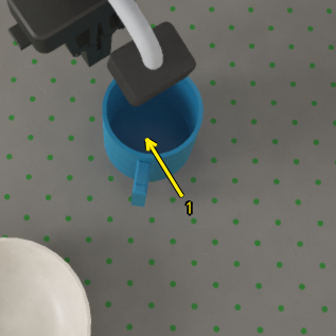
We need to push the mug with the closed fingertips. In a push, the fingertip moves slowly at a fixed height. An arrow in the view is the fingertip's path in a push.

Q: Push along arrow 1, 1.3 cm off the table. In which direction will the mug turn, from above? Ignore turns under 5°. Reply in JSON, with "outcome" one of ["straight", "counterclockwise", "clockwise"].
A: {"outcome": "straight"}

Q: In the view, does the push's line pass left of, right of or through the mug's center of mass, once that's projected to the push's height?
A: Through it

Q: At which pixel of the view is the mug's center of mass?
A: (149, 133)

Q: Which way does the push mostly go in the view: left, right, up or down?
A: up

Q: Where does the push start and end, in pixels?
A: From (181, 195) to (147, 139)
